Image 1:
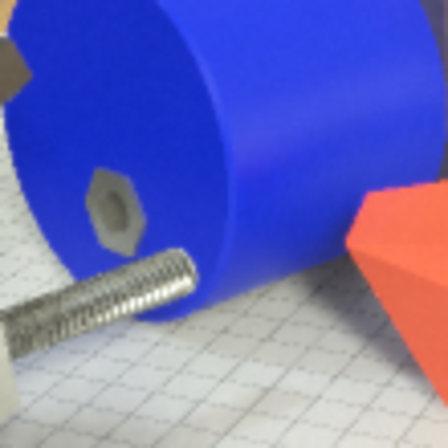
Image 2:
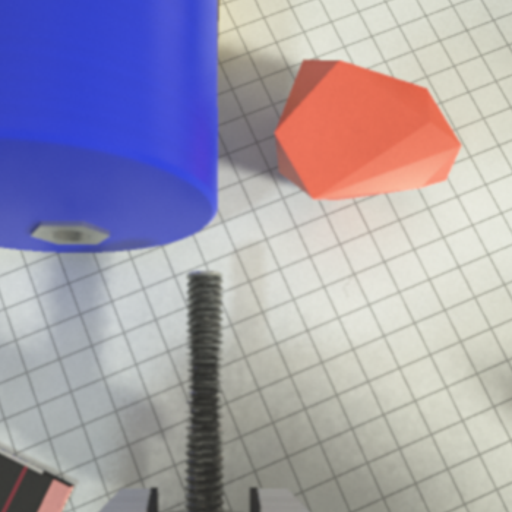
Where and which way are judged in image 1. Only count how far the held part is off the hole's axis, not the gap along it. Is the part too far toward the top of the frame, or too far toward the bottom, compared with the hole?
Too far toward the bottom
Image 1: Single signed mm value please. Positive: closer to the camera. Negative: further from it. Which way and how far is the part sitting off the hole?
25.6
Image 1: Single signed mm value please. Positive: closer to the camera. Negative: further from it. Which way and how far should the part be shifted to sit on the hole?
-25.6
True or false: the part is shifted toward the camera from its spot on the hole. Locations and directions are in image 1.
True
